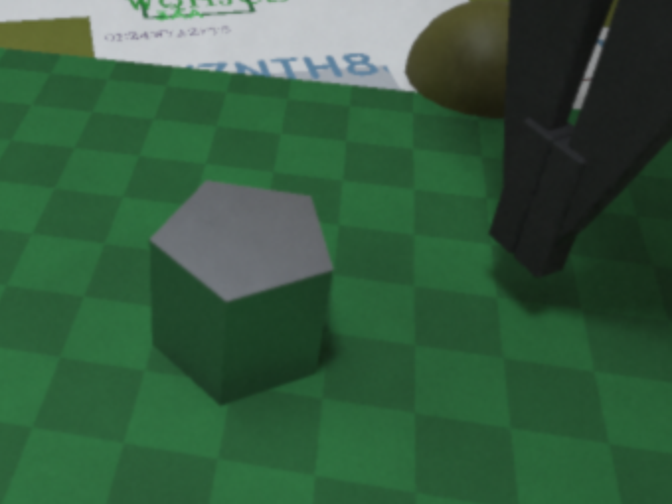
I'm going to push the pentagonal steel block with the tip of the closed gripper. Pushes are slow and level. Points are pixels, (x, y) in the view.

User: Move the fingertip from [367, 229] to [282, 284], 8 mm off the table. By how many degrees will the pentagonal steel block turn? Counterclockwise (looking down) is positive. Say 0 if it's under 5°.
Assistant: 0
